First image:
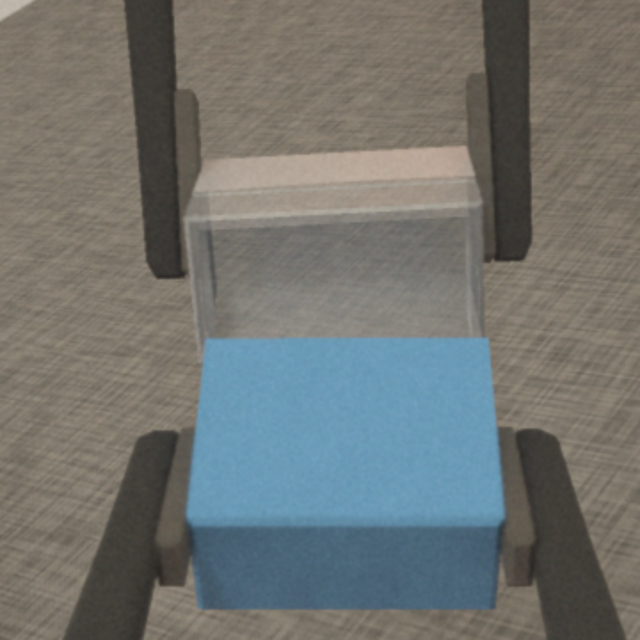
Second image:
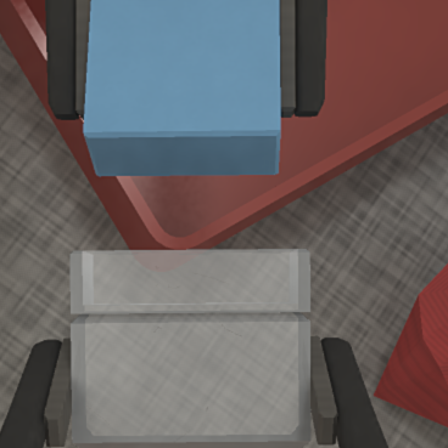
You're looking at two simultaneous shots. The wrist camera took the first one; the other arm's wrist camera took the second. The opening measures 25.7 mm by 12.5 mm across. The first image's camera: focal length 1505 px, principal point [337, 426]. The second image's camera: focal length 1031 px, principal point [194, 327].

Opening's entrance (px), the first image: [337, 286]
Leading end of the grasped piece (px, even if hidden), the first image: [347, 381]
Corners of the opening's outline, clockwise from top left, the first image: [198, 230], [469, 216], [471, 339], [210, 352]
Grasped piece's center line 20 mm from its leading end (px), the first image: [345, 551]
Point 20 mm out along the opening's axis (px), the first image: [335, 361]
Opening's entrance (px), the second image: [190, 252]
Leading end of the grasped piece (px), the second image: [184, 156]
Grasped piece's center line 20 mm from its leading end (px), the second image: [187, 26]
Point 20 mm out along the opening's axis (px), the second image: [189, 91]
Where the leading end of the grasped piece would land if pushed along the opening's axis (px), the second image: [185, 253]
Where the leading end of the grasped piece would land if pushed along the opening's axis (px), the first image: [347, 333]
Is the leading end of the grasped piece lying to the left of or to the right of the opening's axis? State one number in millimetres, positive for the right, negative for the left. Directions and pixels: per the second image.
-0.7
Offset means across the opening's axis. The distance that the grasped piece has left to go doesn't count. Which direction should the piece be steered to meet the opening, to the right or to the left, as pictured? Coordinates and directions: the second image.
It should be steered to the right.
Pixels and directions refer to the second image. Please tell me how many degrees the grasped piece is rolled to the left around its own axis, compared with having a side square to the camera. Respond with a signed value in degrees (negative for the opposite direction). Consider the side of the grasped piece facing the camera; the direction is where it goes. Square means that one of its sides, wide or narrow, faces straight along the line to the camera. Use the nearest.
4.1
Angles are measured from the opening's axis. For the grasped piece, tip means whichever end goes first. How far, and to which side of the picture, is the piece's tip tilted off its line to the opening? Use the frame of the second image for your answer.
1.5° to the left
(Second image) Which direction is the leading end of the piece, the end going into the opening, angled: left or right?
left
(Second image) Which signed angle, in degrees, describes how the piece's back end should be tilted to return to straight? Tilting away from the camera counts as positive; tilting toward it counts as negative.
-21.1°
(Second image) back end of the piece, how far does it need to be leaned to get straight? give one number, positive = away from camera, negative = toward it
-21.1°
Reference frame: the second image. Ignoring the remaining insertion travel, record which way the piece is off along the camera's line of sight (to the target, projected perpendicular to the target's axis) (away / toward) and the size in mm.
Away, 4.9 mm
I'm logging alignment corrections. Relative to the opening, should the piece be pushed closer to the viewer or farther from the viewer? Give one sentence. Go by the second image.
It should be pushed closer to the viewer.
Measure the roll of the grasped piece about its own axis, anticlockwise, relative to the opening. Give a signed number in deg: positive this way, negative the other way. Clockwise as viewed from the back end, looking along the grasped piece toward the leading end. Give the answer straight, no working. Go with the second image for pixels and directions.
-2.7
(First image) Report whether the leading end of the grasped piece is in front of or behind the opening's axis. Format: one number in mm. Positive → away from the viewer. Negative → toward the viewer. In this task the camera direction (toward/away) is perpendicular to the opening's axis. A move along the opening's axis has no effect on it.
4.9
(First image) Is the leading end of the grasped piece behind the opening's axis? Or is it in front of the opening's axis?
Behind
